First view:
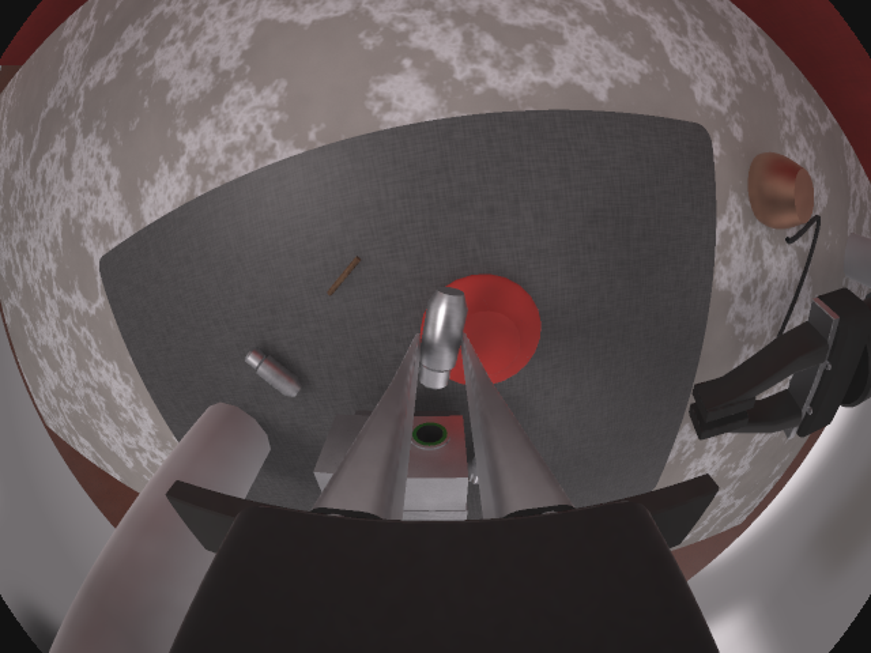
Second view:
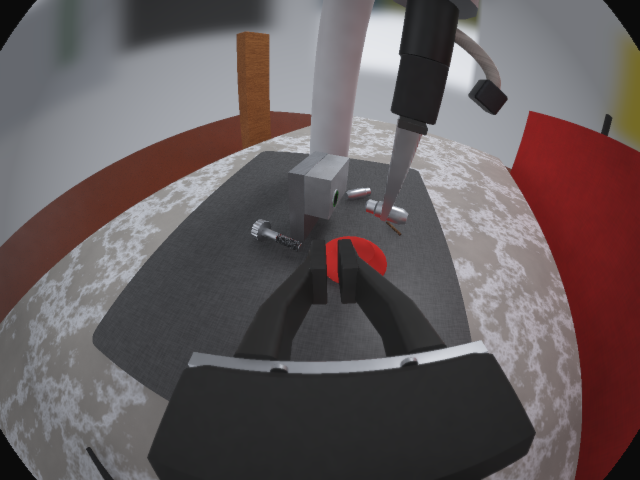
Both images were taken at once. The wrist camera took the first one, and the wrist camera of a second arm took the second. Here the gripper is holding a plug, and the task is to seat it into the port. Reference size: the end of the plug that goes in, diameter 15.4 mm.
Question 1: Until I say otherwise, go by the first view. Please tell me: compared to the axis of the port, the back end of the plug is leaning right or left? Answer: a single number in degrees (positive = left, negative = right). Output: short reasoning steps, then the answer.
Tip at [432, 383]
30 mm back along its center line: [443, 330]
If it were straight, that would be at [431, 329]
The difference has a component of 11.8 px right
At about 2.13 px/mm, that's 11.8 / 2.13 = 5.5 mm
Its back end leans asin(5.5 / 30) = 11° that way, so its tip points left
Answer: -11
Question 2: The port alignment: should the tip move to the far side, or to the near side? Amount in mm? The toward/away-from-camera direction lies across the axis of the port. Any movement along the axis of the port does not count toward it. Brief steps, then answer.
The first view: tip at [432, 383], port at [429, 433]
The second view: tip at [366, 204], port at [335, 198]
Let g be the gap along the axis, d the offset away from the first view's camera, and s the offset to the right in the first view
s ≈ 2.6 mm
In the first view it looks 25.7 mm out along the axis: 0.73 g + 0.68 d - 0.01 s = 25.7
In the second view it looks -1.2 mm across the axis (down is positive): 0.84 d + 0.54 s = -1.2
Solving: g = 38.1 mm, d = -3.1 mm
Answer: 3.1 mm to the far side
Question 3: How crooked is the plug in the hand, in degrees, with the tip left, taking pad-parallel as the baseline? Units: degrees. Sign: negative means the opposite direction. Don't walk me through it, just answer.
+11
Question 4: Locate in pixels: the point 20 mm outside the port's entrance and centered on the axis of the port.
[428, 407]
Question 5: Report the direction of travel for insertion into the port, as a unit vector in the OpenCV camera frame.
[0.02, 0.92, 0.40]
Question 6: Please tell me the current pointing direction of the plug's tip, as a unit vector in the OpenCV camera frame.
[-0.16, 0.90, 0.40]
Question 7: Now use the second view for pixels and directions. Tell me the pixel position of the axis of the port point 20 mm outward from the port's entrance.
[351, 202]
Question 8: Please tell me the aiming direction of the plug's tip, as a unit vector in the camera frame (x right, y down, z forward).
[-0.86, -0.35, 0.37]
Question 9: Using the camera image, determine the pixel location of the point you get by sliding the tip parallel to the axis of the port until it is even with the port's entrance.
[335, 197]
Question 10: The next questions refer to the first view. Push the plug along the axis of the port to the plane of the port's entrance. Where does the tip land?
[434, 437]
